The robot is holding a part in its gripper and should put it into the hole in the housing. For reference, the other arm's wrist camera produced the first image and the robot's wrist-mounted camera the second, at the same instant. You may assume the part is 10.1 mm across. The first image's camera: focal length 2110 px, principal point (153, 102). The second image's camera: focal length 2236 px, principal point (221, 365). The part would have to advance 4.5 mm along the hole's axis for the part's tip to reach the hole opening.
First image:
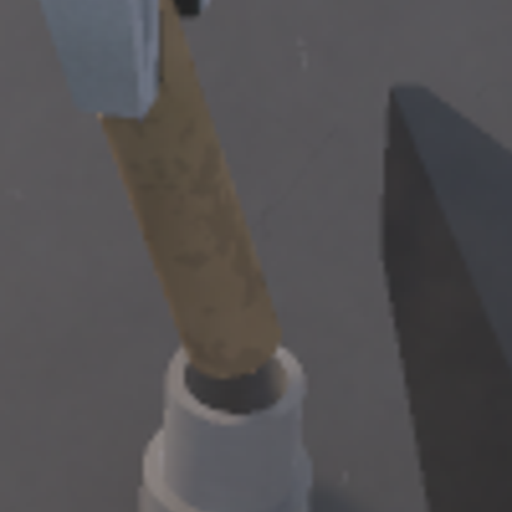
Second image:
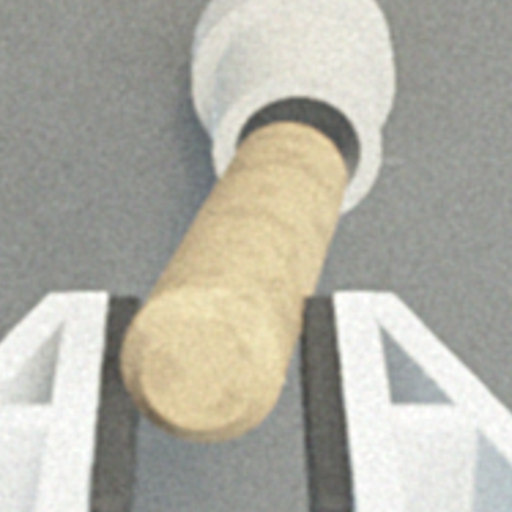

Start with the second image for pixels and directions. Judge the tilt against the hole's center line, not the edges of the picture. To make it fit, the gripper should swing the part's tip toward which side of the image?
Left
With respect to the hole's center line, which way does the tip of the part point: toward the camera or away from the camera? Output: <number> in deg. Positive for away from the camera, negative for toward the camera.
17
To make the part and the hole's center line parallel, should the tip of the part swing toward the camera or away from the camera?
Toward
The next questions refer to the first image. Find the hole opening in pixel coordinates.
(236, 377)
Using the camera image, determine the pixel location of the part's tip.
(237, 351)
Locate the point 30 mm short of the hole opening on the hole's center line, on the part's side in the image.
(256, 149)
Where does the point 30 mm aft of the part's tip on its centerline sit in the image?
(160, 132)
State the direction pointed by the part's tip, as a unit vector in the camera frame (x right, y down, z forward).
[0.27, 0.77, 0.58]
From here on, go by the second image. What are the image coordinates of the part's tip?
(288, 178)
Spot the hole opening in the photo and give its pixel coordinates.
(297, 153)
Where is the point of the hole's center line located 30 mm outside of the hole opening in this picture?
(308, 340)
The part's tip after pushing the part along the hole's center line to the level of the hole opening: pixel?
(287, 153)
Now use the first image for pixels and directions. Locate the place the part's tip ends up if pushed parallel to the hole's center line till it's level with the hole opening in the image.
(234, 383)
